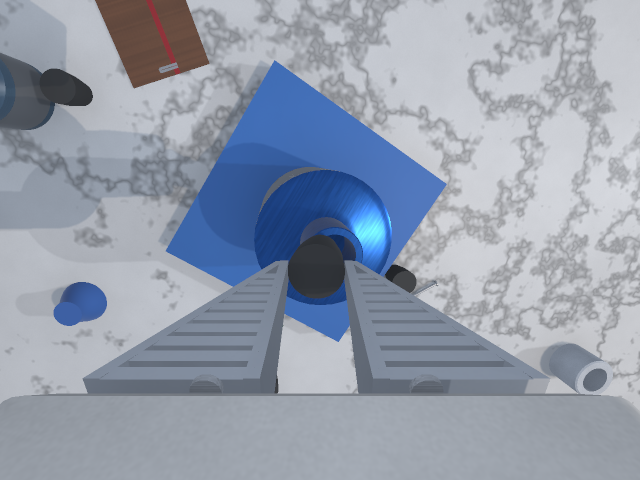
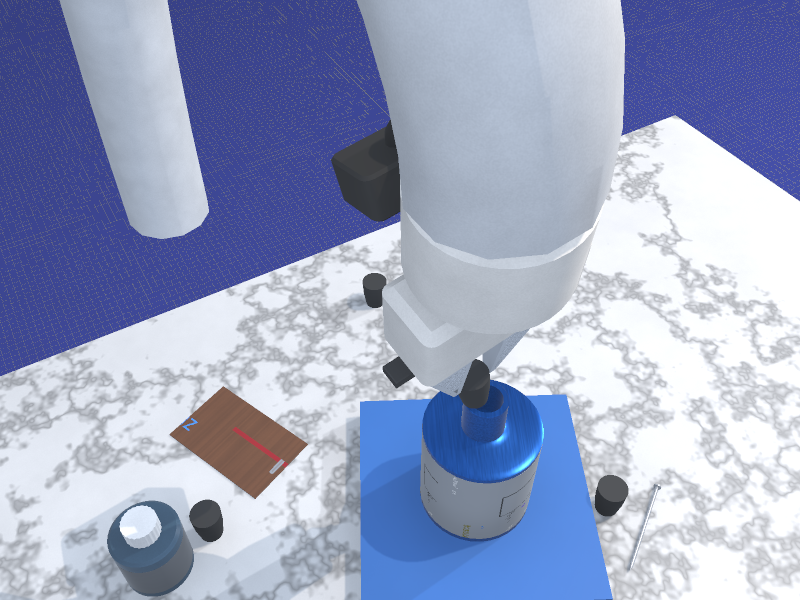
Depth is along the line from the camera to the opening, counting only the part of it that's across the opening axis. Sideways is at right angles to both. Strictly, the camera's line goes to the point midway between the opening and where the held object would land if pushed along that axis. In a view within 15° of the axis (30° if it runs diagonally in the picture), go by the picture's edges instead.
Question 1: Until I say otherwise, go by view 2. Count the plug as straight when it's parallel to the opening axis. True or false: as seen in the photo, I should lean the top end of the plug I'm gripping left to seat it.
False
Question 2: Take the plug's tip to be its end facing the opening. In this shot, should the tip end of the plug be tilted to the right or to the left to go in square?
It should be tilted to the left.
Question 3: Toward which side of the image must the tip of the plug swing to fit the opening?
Left
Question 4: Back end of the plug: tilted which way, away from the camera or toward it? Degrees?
Toward the camera, 8°
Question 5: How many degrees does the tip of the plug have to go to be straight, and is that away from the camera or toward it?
8°, toward the camera
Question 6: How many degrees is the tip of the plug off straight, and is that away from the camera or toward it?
8°, away from the camera
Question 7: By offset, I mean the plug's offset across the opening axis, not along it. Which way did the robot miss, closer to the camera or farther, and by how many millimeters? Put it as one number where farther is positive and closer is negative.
-2 mm
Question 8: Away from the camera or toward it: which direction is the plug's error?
Toward the camera.
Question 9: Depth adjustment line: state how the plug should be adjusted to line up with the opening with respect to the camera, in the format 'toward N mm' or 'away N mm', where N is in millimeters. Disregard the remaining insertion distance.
away 2 mm
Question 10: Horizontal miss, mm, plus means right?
-7 mm
